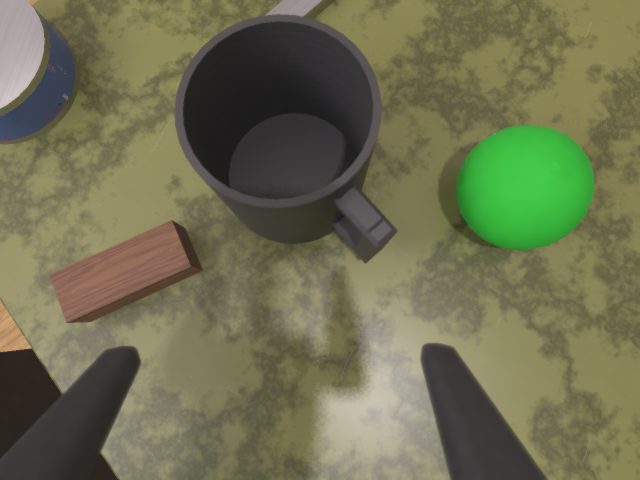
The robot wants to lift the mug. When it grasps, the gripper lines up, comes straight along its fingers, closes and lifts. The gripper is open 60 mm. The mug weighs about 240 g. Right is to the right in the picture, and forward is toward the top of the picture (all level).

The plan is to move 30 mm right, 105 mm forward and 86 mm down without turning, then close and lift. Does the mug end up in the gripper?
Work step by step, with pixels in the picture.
Open fingertips: (304, 99) and (436, 96)
Their height above the table: 72 mm
Way in: clear.
The fingers overlap it by 24 mm from their tips.
Width at the pads: 5 mm
Once gripped, the pads press on it about 5° from head-on.
Weight: about 240 g
Center of mass: (295, 161)
The pads can hold that.
Answer: Yes.

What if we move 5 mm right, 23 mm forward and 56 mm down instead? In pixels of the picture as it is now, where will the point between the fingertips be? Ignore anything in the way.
(312, 273)

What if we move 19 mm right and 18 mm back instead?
(372, 445)

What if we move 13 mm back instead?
(278, 419)

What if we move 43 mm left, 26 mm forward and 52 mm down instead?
(172, 262)
